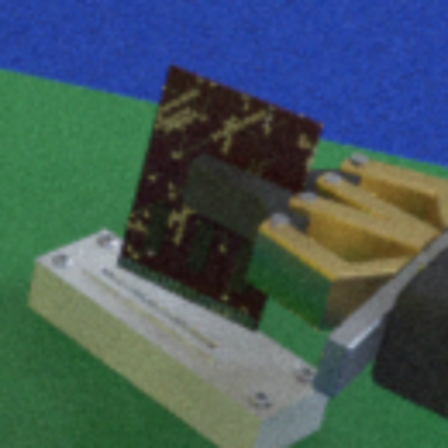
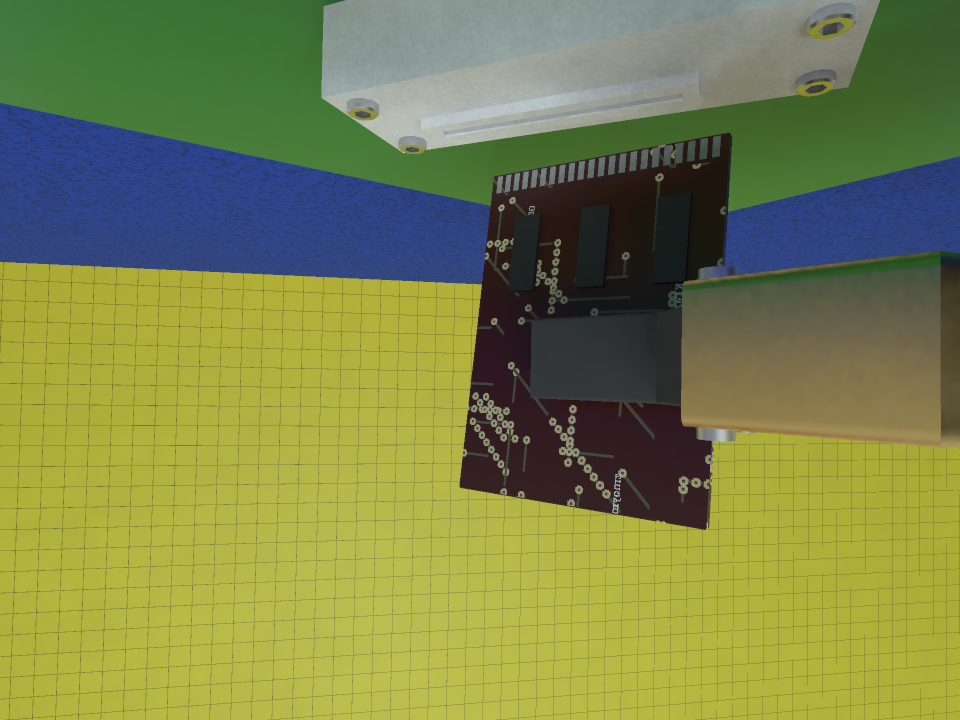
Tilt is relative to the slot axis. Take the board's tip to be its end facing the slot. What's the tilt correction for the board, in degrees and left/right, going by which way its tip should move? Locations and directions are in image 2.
4° left
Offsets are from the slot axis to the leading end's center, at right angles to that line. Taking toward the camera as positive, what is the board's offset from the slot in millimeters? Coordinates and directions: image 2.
1.8 mm
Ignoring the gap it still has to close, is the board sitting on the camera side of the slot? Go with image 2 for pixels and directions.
Yes
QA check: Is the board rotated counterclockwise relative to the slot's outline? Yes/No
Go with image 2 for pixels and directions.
Yes
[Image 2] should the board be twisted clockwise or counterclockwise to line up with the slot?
clockwise
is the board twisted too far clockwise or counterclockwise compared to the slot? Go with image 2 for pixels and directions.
counterclockwise
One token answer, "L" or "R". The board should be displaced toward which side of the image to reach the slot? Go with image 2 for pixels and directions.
L
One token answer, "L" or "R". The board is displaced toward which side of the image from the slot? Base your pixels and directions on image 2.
R
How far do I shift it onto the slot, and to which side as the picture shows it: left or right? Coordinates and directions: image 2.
8.7 mm to the left
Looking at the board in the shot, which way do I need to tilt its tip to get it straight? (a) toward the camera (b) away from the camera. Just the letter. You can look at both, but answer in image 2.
a
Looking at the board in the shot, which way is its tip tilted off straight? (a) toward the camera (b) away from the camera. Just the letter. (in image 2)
b
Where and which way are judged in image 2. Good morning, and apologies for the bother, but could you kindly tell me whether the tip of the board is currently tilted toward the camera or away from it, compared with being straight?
Away
